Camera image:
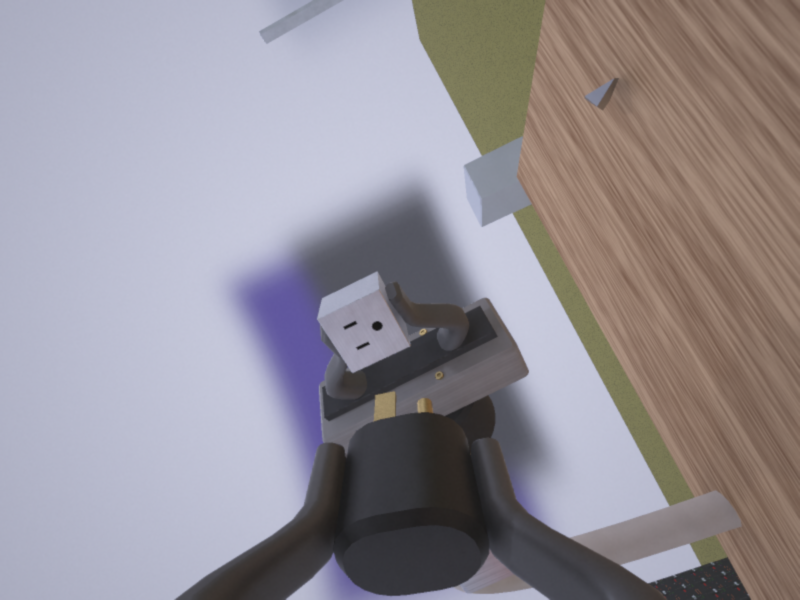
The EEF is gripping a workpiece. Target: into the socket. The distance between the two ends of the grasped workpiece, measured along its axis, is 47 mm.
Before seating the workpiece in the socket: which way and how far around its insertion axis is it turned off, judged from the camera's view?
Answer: clockwise 11.4°
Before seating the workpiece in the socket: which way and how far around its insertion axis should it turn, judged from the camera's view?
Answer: counterclockwise 11.4°
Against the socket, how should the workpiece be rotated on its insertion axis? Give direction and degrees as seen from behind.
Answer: Anticlockwise 11.4°
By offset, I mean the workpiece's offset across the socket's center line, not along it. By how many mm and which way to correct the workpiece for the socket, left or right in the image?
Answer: 13 mm left
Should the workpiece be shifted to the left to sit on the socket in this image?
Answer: Yes
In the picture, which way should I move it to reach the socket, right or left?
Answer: left
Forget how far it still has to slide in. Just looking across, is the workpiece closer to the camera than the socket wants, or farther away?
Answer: closer
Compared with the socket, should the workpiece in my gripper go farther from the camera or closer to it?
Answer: It should go farther from the camera.
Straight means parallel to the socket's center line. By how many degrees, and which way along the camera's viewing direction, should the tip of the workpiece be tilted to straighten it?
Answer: 2.2° away from the camera
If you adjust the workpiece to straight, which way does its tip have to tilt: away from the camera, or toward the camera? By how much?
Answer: Away from the camera, 2.2 degrees
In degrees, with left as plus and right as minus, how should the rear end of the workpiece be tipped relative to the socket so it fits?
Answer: -4.6°
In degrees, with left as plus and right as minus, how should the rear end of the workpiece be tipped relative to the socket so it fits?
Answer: -4.6°
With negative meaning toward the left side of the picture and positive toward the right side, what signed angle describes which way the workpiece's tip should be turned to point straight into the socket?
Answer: -4.6°
